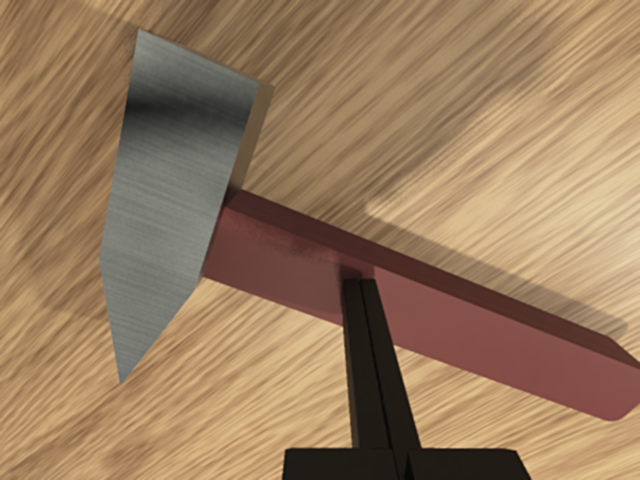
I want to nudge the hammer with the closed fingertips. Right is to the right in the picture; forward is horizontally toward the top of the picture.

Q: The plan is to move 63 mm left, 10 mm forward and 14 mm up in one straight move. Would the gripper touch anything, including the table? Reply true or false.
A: false

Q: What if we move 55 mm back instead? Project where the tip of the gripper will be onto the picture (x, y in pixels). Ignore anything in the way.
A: [351, 420]

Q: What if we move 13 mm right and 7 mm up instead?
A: [405, 313]

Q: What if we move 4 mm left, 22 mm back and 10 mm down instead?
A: [342, 334]
